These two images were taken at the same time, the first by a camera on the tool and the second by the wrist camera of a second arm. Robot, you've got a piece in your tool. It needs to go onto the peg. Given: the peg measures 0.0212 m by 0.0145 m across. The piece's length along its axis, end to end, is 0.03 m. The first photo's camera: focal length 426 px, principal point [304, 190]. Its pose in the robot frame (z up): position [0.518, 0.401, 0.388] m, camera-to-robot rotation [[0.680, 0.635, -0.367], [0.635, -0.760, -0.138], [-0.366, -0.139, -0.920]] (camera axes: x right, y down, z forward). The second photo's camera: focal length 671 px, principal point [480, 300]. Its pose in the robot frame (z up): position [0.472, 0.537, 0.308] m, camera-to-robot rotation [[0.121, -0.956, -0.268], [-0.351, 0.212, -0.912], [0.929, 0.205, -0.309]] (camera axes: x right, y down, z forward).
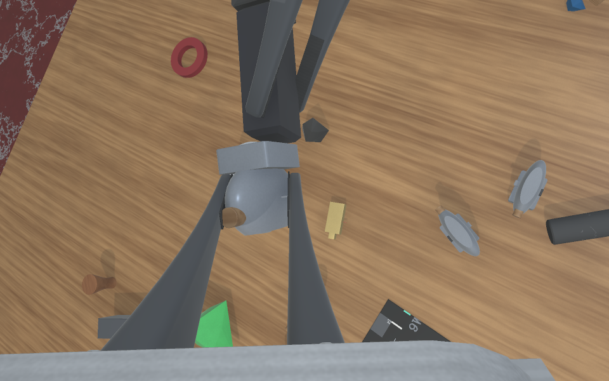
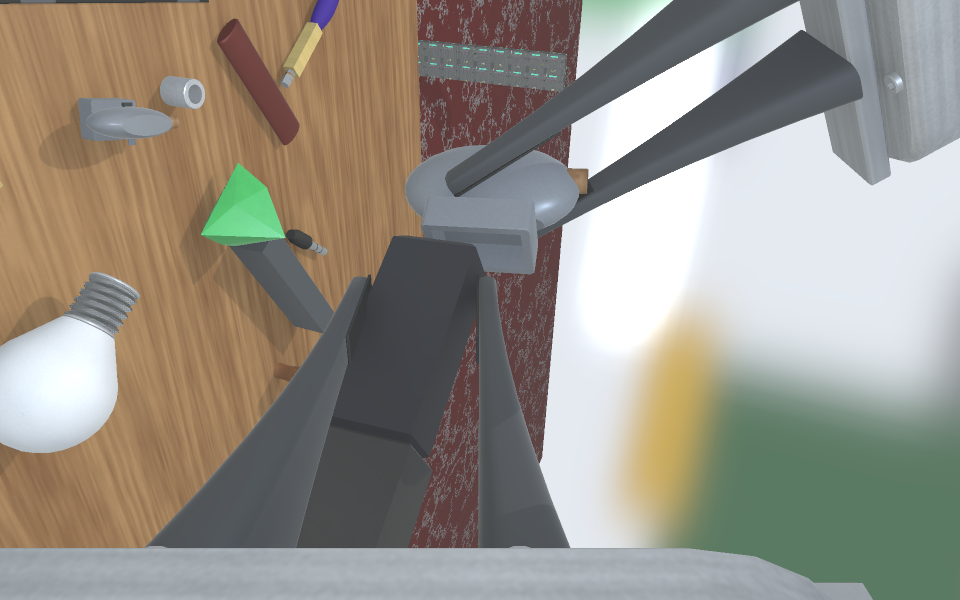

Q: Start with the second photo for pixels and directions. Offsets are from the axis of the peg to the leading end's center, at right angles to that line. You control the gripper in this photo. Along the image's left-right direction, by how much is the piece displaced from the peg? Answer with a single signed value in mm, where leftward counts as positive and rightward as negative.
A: -8 mm
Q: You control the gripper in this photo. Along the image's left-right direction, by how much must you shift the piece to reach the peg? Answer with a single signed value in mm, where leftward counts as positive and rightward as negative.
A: +8 mm
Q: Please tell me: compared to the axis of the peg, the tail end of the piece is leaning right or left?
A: Left
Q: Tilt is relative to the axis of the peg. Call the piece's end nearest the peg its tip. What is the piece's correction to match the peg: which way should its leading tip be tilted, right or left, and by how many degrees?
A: Left, 7 degrees
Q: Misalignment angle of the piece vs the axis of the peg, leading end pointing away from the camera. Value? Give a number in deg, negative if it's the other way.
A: -3
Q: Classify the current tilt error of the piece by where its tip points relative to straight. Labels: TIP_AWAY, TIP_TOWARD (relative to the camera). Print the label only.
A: TIP_TOWARD
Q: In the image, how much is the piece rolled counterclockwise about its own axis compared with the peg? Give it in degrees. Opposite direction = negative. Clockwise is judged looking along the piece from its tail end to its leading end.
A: 4
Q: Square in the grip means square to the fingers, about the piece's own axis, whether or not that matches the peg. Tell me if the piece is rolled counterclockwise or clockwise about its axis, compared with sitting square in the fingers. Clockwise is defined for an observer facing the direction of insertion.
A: Counterclockwise
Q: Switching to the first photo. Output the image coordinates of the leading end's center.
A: [258, 146]
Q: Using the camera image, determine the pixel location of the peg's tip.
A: [274, 139]
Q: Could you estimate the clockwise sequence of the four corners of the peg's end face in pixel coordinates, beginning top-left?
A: [251, 137], [277, 132], [295, 142], [271, 146]
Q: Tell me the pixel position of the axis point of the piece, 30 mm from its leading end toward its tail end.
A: [268, 228]
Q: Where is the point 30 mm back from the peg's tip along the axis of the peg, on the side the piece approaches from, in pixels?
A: [279, 218]
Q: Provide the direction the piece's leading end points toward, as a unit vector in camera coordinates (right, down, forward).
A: [-0.12, -0.99, 0.00]
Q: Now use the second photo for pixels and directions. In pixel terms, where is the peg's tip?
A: [443, 251]
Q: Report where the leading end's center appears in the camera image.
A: [479, 250]
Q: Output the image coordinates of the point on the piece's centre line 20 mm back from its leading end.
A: [490, 187]
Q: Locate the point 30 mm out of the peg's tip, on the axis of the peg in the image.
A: [477, 159]
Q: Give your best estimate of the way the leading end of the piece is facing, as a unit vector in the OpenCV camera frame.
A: [-0.15, 0.86, -0.48]
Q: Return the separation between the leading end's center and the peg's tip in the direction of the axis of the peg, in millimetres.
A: 4 mm
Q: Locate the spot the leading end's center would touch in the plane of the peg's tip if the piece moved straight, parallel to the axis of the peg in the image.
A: [474, 262]
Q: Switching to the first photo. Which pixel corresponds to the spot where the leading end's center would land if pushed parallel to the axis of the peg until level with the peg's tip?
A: [257, 136]
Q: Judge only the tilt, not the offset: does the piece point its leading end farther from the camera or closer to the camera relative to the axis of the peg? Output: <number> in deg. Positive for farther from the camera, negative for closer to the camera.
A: -7
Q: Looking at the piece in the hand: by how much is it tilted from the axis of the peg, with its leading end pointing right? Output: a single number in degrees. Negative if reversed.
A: -3
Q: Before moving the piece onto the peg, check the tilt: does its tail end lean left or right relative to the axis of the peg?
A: Right
